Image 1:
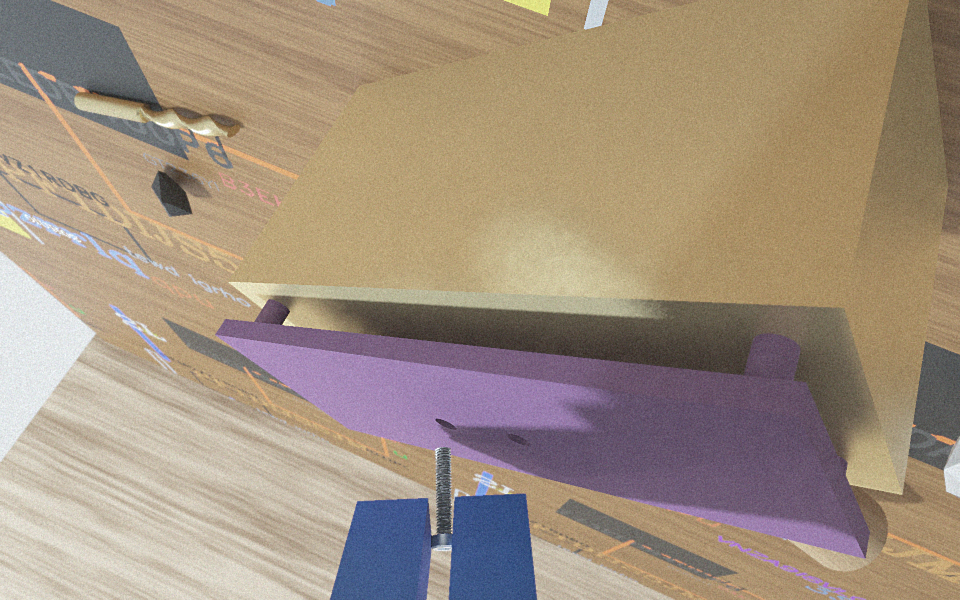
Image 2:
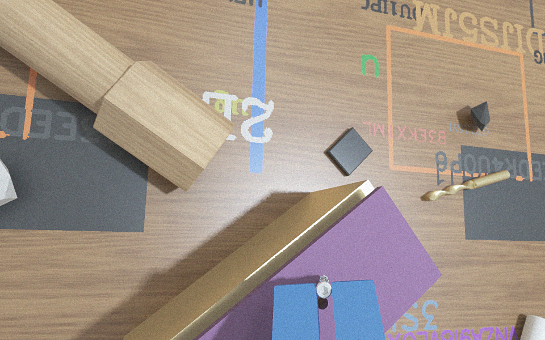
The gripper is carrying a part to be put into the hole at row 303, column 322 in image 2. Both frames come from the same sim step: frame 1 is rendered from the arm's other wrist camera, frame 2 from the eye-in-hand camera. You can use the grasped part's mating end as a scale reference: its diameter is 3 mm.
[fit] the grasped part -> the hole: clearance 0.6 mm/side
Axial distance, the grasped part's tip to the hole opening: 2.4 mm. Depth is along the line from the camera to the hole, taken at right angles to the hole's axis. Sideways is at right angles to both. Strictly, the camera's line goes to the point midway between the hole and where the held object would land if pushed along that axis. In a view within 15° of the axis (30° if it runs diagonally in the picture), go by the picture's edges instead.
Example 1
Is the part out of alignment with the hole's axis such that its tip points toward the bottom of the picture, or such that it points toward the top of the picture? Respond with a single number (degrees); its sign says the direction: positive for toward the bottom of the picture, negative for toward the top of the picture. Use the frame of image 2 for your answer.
-11
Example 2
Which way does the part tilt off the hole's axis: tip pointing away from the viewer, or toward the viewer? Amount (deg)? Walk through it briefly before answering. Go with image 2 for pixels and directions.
Tip at (323, 279)
10 mm back along its center line: (323, 285)
If it were straight, that would be at (337, 283)
The difference has a component of 11.3 px toward the viewer
At about 2.94 px/mm, that's 11.3 / 2.94 = 3.8 mm
Its back end leans asin(3.8 / 10) = 22° that way, so its tip points away from the viewer
So: 22° away
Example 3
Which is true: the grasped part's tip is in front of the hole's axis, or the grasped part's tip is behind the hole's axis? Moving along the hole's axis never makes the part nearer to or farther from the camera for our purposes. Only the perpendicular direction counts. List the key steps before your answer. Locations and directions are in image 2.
Image 2: tip at (323, 279), hole at (322, 303)
Image 1: tip at (443, 448), hole at (445, 424)
Let g be the gap along the axis, d the offset away from image 2's camera, and s the offset downward in image 2
s ≈ -7.4 mm
In image 2 it looks -2.2 mm out along the axis: 0.45 g + 0.89 d + 0.05 s = -2.2
In image 1 it looks 4.3 mm out along the axis: 0.97 g - 0.05 d - 0.24 s = 4.3
Solving: g = 2.4 mm, d = -3.3 mm
So: In front
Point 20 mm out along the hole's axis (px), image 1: (395, 533)
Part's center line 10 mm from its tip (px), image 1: (443, 503)
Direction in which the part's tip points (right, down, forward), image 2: [0.13, 0.10, 0.99]
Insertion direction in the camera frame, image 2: [-0.30, 0.14, 0.94]
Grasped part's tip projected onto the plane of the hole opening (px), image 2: (320, 278)
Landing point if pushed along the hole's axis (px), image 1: (448, 437)
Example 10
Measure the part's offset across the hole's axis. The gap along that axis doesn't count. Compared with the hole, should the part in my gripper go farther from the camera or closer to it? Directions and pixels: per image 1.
It should go closer to the camera.
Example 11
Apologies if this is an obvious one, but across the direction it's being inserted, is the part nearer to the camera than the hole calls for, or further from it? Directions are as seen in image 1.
further
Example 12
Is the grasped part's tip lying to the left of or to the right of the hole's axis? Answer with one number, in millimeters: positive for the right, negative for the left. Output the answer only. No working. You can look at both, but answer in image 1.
1.4
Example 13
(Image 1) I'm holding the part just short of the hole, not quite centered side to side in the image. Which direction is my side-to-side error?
Rightward.
